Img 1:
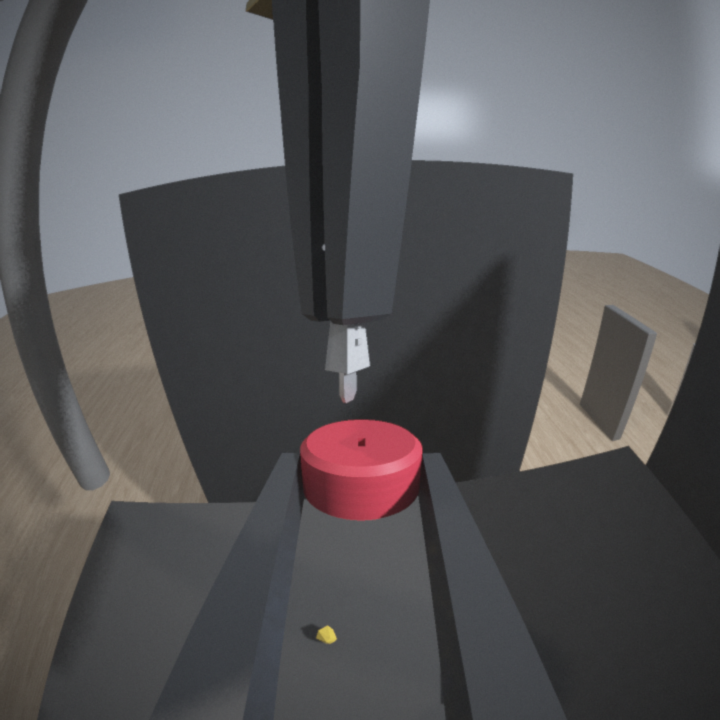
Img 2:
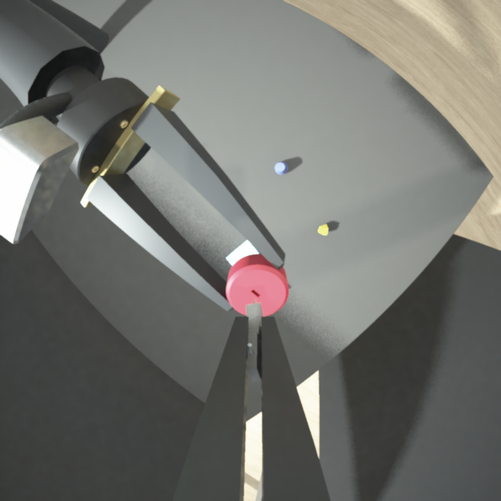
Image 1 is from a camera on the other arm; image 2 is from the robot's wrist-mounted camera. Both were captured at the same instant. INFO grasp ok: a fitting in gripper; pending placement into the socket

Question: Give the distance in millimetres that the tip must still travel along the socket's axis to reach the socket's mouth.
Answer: 14.1 mm
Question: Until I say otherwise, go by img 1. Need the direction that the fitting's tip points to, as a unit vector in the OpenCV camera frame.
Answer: [0.00, 0.97, 0.22]
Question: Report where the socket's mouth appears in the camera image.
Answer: [361, 442]
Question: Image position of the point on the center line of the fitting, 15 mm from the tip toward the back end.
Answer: [347, 346]
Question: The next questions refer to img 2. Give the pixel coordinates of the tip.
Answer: [255, 300]
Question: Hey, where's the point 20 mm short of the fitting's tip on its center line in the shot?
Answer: [255, 326]
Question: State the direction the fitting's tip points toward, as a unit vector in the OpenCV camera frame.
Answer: [0.01, -0.42, 0.91]
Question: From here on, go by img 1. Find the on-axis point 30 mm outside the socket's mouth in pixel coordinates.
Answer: [361, 340]
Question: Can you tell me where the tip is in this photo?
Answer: [348, 400]
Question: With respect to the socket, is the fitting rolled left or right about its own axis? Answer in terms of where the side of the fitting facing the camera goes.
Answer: Left
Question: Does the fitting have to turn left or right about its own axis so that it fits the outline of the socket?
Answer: Right
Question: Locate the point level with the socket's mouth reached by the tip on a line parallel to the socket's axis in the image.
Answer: [348, 447]
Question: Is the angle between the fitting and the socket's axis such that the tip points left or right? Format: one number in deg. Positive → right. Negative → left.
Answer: 0
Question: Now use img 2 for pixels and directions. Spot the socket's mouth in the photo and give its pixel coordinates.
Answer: [255, 293]
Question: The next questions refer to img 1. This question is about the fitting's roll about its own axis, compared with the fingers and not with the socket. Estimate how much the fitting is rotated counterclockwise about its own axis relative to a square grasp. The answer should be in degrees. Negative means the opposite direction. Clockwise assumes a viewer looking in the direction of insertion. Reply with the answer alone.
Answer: +12
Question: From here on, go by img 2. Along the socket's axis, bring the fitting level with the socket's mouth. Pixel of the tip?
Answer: [255, 285]
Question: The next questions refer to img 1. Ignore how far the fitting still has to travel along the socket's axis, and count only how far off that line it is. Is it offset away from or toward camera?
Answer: Toward
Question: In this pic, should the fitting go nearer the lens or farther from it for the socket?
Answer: Farther
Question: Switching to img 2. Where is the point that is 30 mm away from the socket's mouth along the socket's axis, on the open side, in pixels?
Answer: [255, 328]
